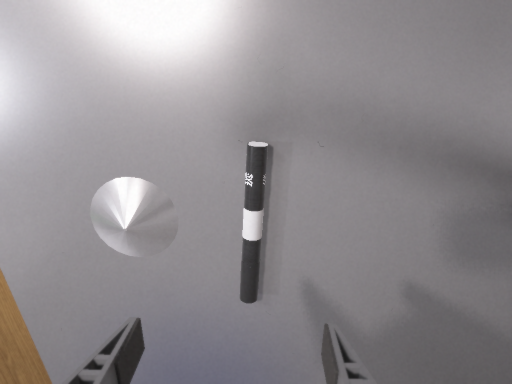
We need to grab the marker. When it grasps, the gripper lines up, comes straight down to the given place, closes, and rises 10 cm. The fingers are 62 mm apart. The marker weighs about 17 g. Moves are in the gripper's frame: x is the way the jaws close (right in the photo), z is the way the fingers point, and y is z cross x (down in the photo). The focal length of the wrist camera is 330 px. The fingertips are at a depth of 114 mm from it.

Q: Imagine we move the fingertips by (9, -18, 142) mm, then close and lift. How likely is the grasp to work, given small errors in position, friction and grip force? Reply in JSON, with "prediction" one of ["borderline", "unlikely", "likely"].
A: {"prediction": "unlikely"}

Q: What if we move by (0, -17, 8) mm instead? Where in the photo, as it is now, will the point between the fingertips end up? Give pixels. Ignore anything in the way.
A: (233, 281)

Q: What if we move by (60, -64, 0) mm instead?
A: (449, 158)

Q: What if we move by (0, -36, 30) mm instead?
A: (238, 206)

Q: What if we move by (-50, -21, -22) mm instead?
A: (33, 330)
